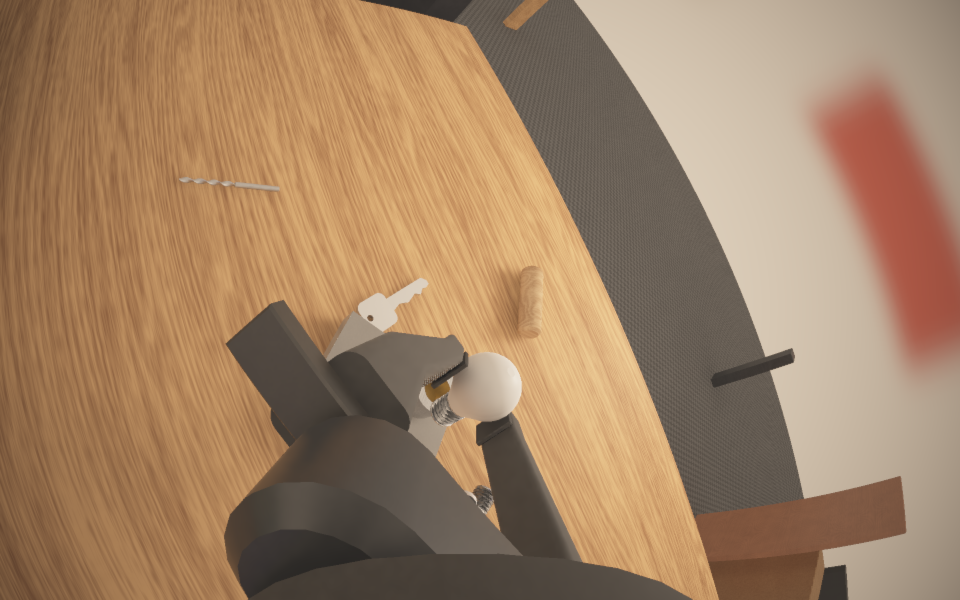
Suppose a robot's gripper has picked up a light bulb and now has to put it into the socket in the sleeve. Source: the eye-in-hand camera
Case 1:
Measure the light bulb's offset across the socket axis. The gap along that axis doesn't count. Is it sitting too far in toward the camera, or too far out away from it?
Too far in toward the camera
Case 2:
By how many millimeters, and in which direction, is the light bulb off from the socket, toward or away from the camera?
10.0 mm toward the camera
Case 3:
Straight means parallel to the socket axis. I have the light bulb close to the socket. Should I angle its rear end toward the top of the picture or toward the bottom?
Bottom
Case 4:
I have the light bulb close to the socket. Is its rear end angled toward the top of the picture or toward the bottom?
Top
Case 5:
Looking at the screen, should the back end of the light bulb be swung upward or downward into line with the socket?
downward
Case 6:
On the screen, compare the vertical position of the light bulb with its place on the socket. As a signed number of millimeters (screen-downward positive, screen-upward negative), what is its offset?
+11.7 mm
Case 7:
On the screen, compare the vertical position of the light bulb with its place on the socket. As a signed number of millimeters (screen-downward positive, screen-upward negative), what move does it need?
-11.7 mm
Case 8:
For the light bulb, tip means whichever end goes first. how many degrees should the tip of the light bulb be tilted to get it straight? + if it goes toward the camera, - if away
-9.8°
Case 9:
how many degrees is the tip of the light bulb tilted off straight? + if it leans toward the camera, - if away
+9.8°
